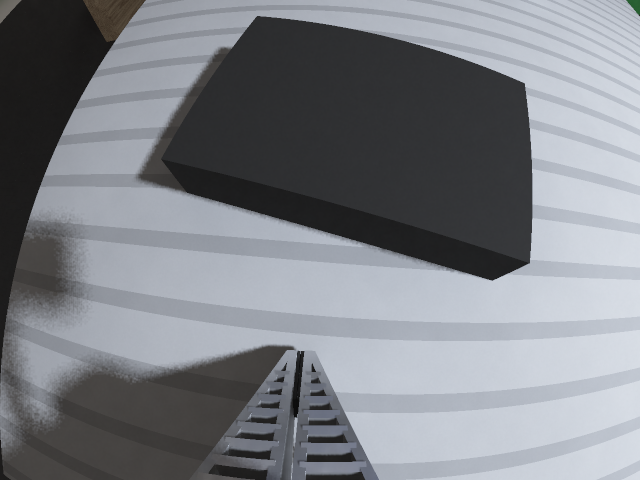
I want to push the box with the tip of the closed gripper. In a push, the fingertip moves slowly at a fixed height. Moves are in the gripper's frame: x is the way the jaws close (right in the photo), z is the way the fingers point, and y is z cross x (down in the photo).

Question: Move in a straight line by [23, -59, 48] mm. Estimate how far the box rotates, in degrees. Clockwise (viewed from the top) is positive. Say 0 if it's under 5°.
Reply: 0

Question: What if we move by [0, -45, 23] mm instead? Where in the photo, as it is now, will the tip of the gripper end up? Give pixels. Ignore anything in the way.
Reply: [302, 237]
